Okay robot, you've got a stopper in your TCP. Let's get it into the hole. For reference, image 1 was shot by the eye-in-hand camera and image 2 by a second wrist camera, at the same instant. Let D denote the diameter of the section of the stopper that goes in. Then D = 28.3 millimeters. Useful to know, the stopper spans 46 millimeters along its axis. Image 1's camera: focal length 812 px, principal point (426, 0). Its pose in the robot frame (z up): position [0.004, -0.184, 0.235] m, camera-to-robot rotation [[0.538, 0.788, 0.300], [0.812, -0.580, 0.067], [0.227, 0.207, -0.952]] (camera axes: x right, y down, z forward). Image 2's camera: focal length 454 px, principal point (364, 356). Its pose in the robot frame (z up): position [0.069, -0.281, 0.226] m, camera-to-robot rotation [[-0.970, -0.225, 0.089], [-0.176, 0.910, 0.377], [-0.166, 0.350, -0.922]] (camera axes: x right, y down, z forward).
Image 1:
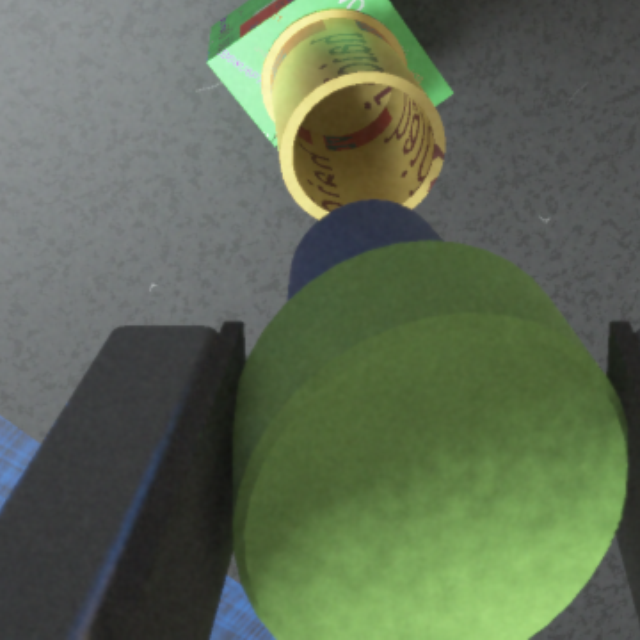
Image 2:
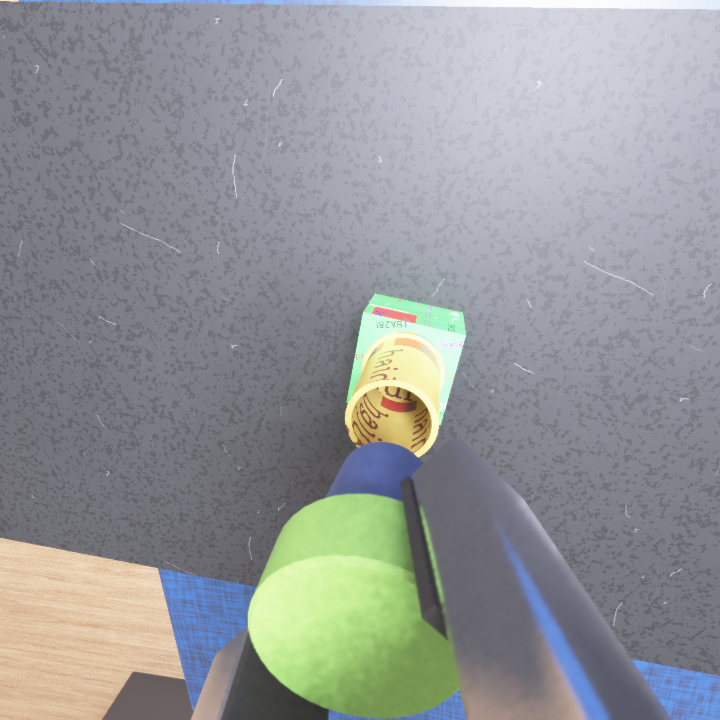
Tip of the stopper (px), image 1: (367, 272)
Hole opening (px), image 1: (364, 151)
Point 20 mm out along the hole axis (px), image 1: (382, 195)
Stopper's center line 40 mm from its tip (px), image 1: (430, 464)
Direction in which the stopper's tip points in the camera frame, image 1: [-0.23, -0.17, 0.96]
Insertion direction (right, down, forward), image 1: [-0.23, -0.21, 0.95]
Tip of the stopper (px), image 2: (384, 479)
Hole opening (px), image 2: (391, 422)
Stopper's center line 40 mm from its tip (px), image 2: (361, 615)
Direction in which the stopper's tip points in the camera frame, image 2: [0.14, -0.38, 0.91]
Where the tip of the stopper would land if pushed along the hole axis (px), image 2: (399, 408)
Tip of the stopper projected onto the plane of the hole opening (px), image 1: (334, 163)
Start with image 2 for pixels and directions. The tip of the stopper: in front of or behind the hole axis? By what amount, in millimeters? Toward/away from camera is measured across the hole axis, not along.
In front, 6.0 mm
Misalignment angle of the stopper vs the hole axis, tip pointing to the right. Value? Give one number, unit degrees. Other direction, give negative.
-2
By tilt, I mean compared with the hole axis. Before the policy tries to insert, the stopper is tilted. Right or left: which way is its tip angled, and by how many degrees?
Left, 2 degrees
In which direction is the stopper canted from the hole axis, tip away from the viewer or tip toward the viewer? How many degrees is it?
Toward, 1 degree
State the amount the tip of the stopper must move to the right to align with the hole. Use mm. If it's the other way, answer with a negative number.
-1.7
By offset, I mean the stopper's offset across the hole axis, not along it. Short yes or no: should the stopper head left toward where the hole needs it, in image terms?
Yes
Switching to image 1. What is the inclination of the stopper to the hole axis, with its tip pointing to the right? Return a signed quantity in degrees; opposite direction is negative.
-1
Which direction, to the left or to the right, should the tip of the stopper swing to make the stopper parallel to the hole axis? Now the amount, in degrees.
Right, 1 degree
